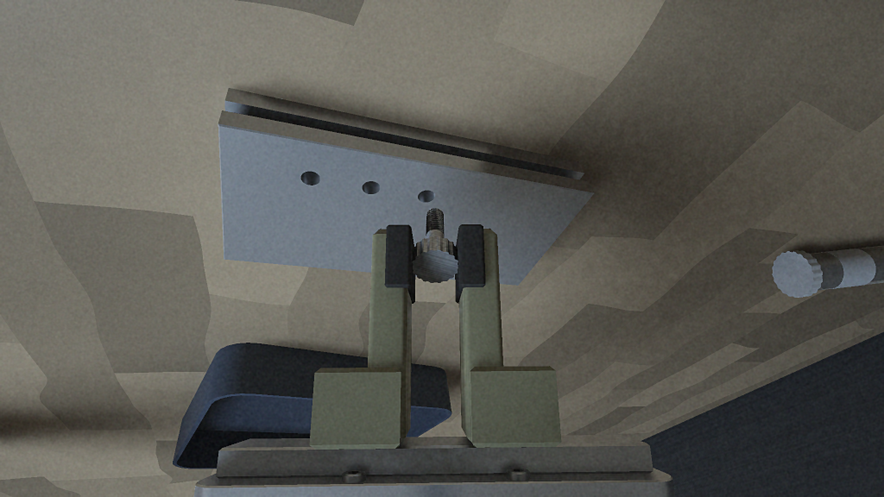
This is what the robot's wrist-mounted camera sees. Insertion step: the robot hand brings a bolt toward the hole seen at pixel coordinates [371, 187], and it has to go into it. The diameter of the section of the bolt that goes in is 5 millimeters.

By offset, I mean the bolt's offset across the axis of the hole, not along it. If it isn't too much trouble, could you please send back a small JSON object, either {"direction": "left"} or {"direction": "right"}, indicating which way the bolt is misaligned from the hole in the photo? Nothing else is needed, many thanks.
{"direction": "right"}
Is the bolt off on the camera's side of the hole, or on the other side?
the camera's side
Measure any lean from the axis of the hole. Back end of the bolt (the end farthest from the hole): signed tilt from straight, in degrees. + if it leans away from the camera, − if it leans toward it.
-9°
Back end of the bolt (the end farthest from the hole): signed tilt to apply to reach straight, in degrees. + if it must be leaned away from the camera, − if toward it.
9°
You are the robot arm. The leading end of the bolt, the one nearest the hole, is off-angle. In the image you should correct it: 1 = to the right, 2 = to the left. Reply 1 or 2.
2
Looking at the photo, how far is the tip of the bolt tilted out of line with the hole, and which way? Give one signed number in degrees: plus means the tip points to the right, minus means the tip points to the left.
7°
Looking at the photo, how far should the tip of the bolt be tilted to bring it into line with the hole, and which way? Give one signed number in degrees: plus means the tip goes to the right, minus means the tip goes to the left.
-7°
